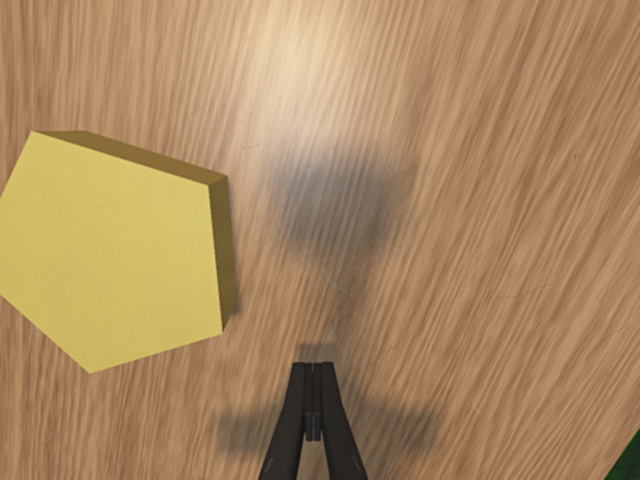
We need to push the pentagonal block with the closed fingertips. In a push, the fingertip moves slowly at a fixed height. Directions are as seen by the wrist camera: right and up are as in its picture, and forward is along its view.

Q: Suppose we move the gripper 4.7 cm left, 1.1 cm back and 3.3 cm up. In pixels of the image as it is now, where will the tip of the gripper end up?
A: (160, 282)

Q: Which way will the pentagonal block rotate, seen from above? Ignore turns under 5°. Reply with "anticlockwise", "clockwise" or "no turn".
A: no turn

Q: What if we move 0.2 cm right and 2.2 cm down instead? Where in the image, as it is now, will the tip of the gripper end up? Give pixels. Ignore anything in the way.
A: (320, 441)

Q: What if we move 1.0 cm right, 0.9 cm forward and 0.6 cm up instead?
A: (342, 351)

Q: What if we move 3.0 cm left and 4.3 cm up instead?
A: (223, 250)

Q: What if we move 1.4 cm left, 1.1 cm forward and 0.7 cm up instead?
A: (276, 346)

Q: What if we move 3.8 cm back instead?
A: (309, 438)
